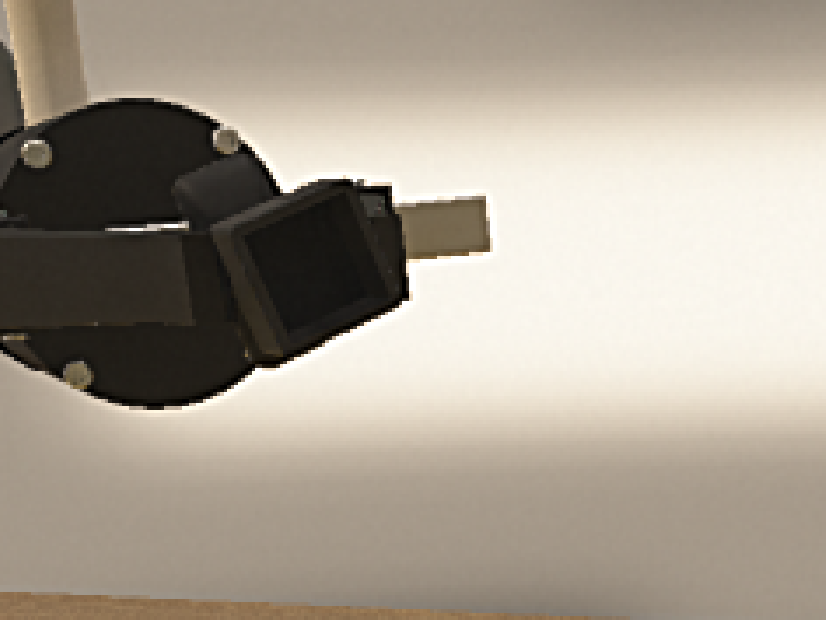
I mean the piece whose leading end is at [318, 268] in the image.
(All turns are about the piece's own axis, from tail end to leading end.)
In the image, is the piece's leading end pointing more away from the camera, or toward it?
toward
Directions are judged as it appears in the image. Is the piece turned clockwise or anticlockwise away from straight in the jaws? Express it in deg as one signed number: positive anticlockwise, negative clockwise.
17.0
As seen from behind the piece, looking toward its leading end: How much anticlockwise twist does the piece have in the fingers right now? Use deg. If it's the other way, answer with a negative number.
-17.0
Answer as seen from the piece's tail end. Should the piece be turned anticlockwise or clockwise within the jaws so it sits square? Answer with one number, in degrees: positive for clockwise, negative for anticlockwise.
-17.0
